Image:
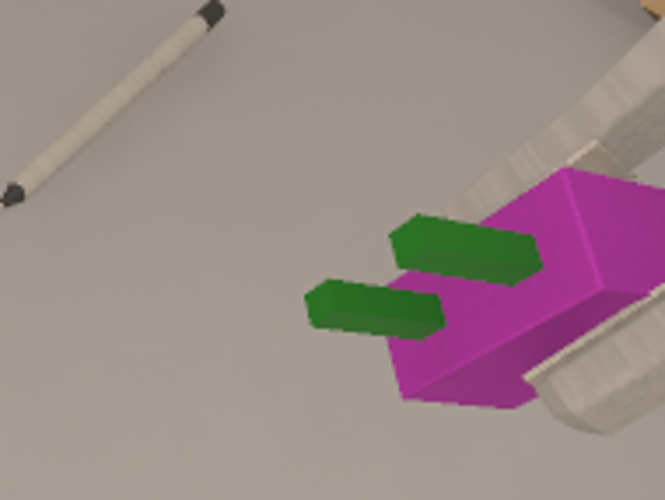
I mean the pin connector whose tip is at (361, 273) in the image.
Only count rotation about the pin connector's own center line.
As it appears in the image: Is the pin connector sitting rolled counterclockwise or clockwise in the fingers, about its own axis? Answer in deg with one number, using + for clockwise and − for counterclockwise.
16
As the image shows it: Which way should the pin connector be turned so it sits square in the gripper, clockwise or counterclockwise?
counterclockwise
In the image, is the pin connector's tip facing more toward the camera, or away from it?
toward
